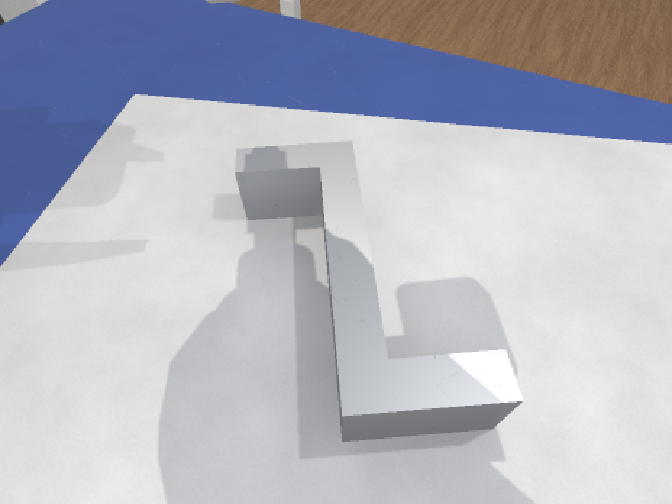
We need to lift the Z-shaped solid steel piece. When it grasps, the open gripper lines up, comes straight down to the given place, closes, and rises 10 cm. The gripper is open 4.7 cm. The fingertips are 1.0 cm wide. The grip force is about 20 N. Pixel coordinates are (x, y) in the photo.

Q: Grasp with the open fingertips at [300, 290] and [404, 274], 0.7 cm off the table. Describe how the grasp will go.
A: It's held firmly, and lifts cleanly.
